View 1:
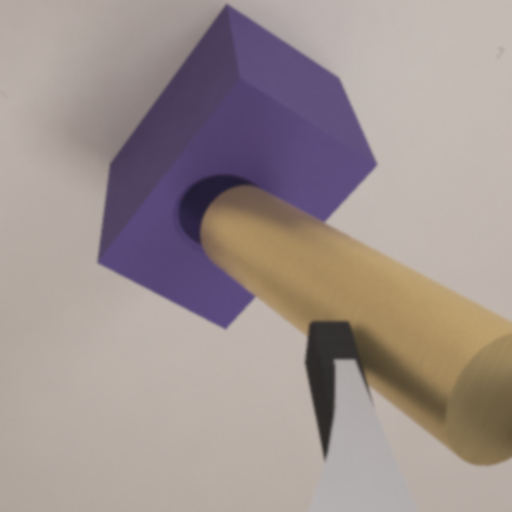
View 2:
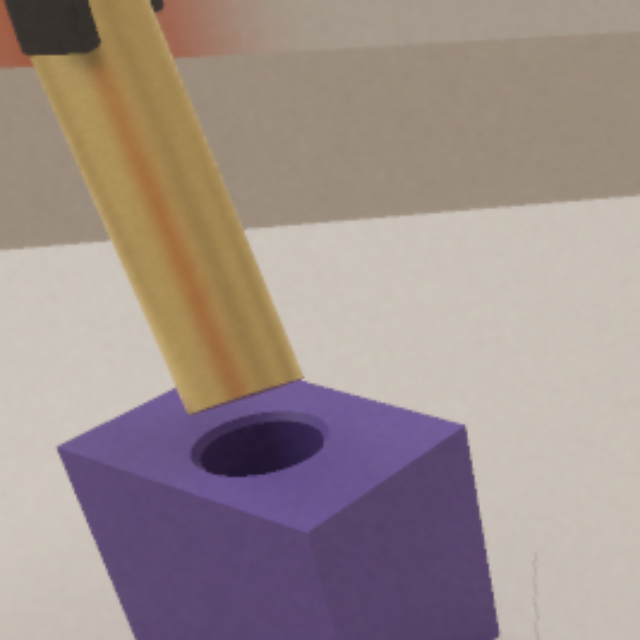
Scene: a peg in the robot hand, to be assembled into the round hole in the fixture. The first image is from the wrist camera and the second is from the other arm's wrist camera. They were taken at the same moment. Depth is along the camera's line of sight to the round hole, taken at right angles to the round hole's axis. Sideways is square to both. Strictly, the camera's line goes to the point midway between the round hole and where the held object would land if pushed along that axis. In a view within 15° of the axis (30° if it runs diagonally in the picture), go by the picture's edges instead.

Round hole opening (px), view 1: (222, 216)
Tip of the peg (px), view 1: (240, 228)
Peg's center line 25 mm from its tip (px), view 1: (300, 267)
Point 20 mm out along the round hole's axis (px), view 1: (227, 271)
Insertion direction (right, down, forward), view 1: [0.00, -0.51, 0.86]
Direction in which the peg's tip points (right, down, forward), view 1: [-0.37, -0.23, 0.90]
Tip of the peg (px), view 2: (247, 396)
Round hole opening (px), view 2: (261, 442)
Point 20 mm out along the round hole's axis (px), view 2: (228, 329)
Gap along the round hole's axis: 6.7 mm
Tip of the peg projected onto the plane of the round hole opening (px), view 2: (257, 432)
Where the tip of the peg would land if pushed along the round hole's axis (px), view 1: (238, 211)
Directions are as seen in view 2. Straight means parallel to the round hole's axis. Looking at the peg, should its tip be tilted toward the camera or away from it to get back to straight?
away
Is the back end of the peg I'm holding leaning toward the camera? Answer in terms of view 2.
No.
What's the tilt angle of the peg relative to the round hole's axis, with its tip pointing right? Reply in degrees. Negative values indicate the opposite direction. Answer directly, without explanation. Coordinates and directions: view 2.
7
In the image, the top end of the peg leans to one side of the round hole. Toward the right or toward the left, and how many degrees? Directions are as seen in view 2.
Toward the left, 7°
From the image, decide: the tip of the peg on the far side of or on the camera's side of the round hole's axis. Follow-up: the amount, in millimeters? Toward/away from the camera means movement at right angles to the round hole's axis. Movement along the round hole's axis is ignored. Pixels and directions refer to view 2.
3.9 mm to the far side
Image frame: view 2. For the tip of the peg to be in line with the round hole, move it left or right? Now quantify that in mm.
0.1 mm right
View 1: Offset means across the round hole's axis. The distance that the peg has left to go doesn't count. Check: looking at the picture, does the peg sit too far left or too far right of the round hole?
Too far right
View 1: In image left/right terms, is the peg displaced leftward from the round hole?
No
